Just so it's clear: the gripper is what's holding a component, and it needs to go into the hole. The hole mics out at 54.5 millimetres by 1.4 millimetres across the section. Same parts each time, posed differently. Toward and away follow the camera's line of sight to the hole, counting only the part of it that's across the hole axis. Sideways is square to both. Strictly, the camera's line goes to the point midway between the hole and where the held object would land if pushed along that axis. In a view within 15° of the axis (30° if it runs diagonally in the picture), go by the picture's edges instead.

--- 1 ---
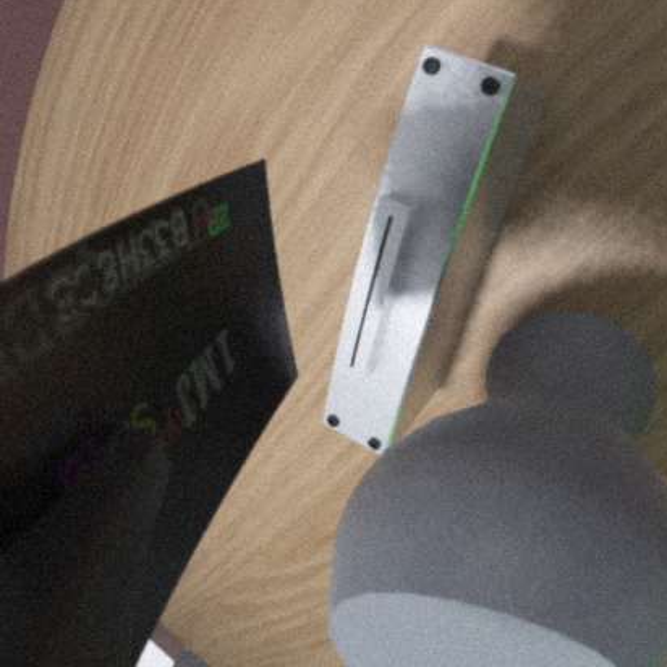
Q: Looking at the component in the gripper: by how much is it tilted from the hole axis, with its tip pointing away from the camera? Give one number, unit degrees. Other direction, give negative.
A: 10
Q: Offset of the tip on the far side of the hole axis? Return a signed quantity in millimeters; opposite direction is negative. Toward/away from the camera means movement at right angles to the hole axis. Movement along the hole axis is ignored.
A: -9.1
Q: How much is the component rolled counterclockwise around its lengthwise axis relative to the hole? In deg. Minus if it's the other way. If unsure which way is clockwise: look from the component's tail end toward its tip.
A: 19

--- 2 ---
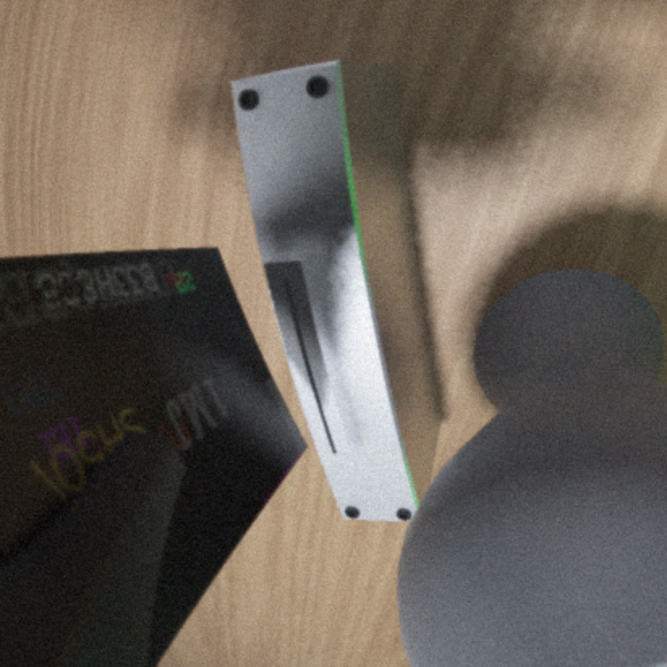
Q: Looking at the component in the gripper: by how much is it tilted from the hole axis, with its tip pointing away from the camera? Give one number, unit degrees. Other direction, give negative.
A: 17
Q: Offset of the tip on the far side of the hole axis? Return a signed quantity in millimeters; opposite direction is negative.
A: -3.2
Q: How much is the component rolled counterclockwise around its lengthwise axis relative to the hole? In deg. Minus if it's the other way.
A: 18

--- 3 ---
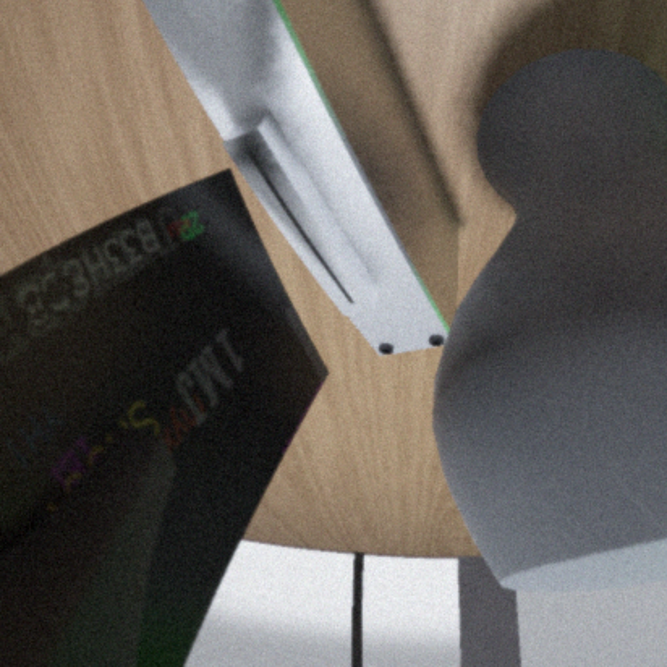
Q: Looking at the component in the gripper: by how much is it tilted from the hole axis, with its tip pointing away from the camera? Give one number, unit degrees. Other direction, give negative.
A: 22
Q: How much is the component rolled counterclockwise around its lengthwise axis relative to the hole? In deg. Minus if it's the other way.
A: 5

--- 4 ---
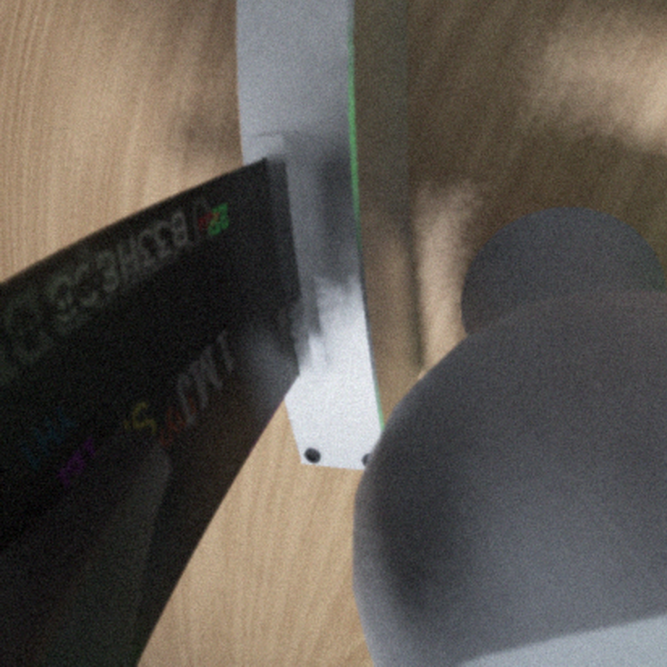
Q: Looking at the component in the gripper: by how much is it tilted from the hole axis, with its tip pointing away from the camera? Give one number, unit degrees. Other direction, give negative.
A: 0
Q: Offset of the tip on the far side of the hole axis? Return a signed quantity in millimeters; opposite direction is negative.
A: 0.0
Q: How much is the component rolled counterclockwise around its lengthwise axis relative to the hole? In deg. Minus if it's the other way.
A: 0

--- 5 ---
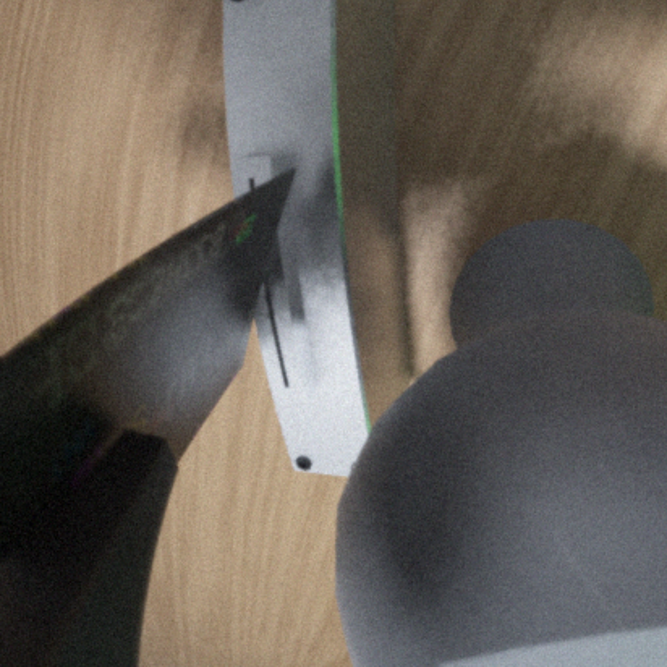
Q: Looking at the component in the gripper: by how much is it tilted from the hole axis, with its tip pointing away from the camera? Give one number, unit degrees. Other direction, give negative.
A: 3
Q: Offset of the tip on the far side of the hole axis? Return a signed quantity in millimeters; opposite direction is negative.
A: -2.8
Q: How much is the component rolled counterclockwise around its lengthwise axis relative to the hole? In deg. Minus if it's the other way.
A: -25

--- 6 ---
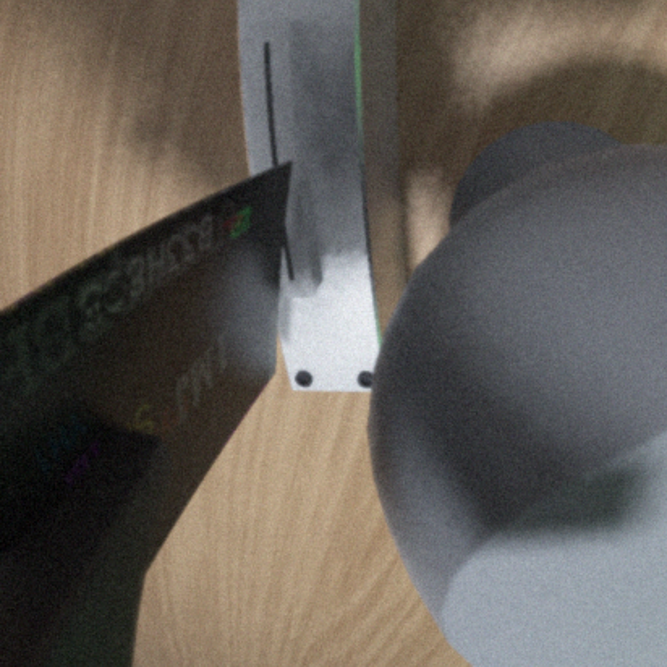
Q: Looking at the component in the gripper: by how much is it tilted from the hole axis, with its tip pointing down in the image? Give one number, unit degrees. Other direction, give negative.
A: 3
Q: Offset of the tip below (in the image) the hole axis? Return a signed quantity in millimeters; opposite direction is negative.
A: 24.4
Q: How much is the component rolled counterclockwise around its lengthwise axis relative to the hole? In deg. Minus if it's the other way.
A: -14

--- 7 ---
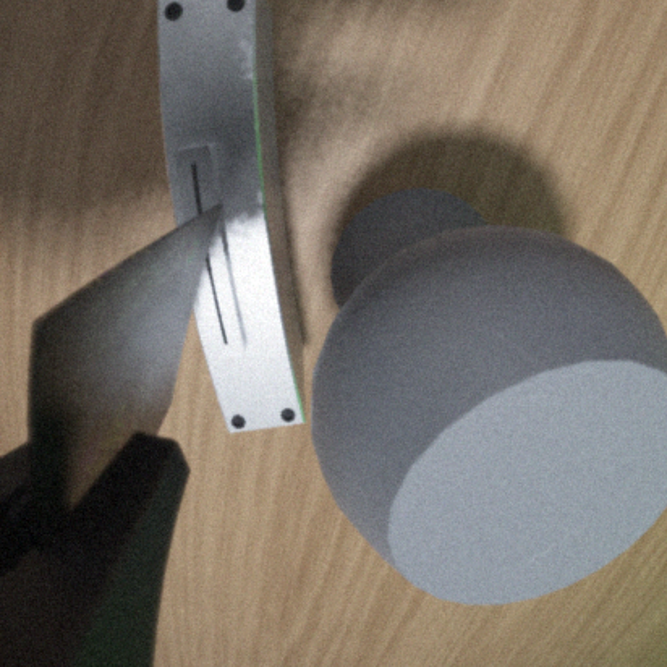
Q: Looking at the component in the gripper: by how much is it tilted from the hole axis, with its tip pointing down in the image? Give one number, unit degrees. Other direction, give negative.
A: 7
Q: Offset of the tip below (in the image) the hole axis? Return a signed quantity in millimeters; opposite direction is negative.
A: 4.3
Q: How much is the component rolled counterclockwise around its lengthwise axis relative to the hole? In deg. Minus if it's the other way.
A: -27

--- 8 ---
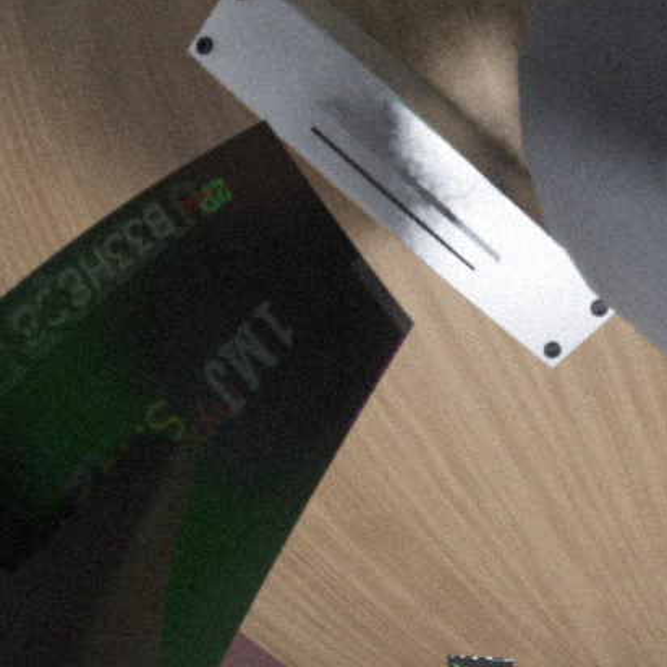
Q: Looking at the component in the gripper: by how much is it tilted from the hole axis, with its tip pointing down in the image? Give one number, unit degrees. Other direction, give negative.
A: -12
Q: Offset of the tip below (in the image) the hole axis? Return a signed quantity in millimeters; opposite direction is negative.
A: 0.2
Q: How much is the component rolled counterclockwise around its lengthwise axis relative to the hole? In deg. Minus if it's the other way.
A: -16
